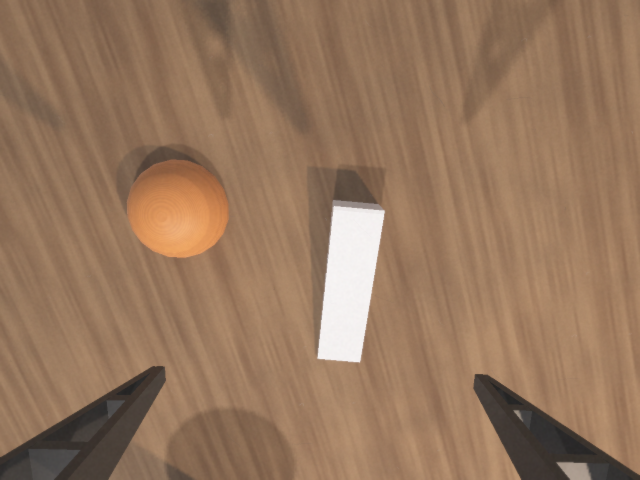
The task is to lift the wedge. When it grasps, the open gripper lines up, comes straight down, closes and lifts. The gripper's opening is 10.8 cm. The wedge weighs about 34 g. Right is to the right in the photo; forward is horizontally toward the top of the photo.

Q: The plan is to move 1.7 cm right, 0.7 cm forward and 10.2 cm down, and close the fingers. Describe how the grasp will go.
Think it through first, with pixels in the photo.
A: Open fingertips: [258, 269] and [443, 273]
Their height above the table: 0.8 cm
Way in: clear.
The fingers overlap it by 0.9 cm from their tips.
Width at the pads: 2.6 cm
Once gripped, the pads press on it head-on.
Weight: about 34 g
Center of mass: [349, 266], 0.3 cm horizontally from the middle of where it's gripped
The pads can hold that.
Answer: It's held firmly, and lifts cleanly.

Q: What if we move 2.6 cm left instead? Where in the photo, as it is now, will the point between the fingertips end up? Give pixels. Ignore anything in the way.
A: [246, 376]

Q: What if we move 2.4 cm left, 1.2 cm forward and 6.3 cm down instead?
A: [271, 286]

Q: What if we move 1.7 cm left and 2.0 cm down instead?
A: [276, 349]

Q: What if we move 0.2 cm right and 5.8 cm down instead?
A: [325, 312]

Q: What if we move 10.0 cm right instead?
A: [608, 379]

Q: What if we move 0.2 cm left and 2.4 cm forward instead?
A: [312, 313]

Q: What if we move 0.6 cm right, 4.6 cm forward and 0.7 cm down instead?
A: [336, 245]
